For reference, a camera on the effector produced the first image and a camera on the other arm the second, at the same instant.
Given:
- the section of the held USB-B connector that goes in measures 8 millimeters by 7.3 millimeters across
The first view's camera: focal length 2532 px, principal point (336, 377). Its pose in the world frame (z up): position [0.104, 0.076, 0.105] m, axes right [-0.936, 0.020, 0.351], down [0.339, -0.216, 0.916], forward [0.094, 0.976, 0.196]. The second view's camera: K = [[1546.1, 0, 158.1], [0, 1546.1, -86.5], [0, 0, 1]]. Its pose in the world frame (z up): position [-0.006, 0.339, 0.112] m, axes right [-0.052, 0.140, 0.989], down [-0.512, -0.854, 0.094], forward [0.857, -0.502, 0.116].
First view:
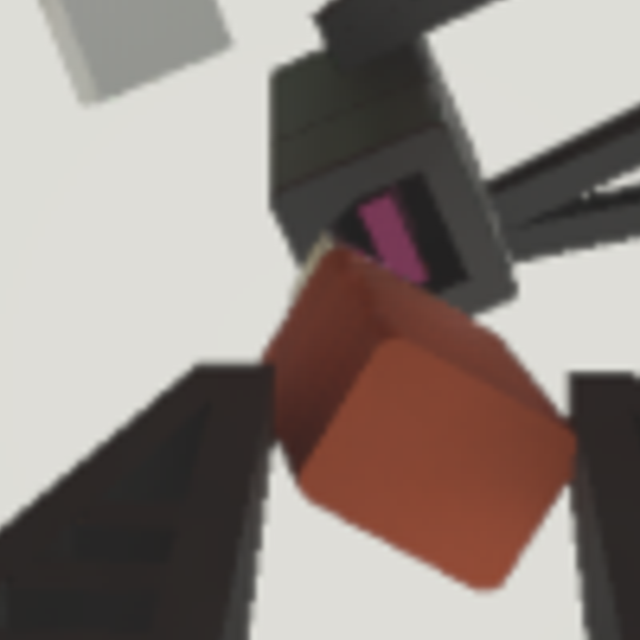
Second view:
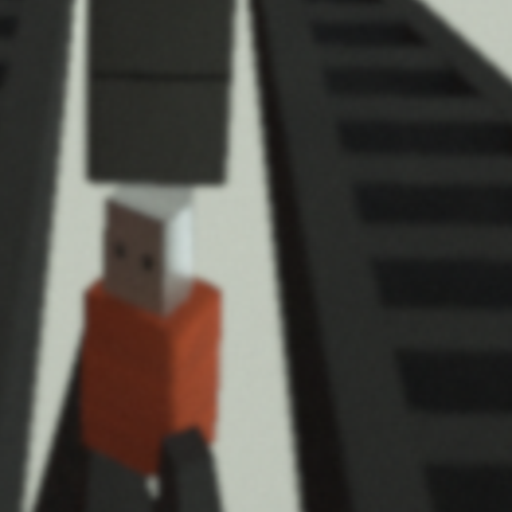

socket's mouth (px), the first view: (394, 247)
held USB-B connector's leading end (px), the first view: (348, 309)
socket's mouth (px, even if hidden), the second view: (156, 145)
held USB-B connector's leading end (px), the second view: (154, 193)
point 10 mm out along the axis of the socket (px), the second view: (154, 222)
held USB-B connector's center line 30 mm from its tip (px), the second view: (150, 421)
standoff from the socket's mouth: 9.4 mm
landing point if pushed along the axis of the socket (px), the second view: (156, 122)
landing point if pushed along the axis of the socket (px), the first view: (344, 267)
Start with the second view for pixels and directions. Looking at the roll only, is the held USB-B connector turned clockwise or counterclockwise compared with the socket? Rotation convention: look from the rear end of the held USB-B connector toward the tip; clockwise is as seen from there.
counterclockwise
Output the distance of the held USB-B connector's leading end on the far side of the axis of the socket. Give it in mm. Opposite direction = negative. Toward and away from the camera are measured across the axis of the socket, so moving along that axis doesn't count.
3.6
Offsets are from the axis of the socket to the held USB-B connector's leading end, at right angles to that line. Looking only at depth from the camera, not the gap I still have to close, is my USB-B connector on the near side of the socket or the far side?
It's on the far side.
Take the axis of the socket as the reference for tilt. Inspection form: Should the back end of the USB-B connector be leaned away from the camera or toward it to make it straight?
The back end should be leaned 8° away from the camera.
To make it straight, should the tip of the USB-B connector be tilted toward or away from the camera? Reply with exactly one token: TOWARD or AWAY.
TOWARD
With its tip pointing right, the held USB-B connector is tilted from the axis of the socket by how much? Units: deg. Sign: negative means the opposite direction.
0
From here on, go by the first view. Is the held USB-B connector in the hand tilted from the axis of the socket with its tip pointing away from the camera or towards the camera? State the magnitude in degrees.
away, 2 degrees
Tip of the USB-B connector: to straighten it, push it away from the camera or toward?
Toward
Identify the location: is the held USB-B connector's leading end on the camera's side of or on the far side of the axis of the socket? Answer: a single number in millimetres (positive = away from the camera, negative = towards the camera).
1.0
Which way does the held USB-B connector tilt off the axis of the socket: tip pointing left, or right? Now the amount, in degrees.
left, 7 degrees
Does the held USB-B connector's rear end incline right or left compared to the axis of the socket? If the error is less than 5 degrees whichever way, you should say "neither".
right
